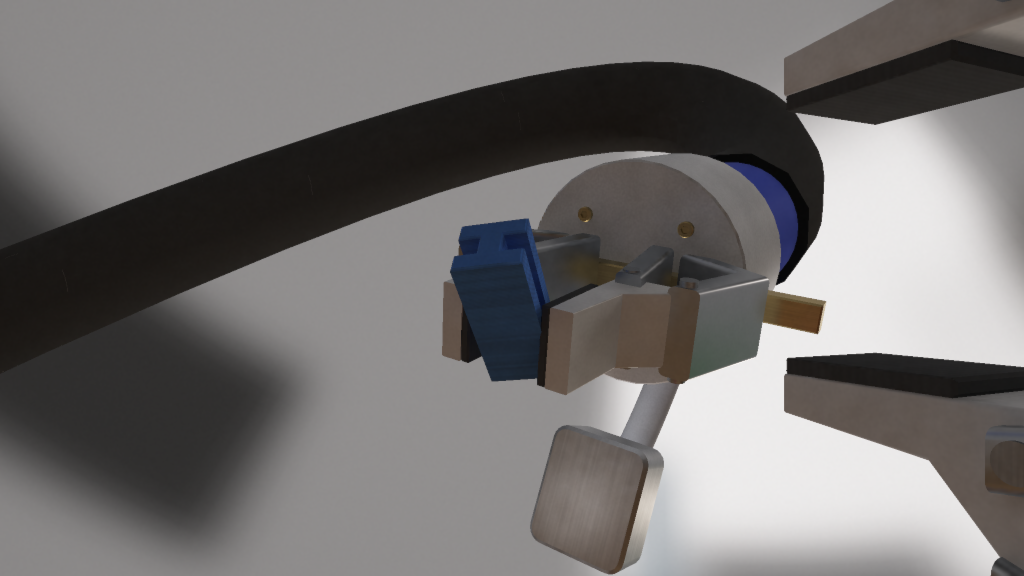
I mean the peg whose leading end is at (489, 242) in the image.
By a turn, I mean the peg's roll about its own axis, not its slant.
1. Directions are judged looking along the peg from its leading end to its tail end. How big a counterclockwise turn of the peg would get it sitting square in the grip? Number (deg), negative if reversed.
-25
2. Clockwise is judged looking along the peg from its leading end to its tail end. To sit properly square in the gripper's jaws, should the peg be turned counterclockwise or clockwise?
Clockwise
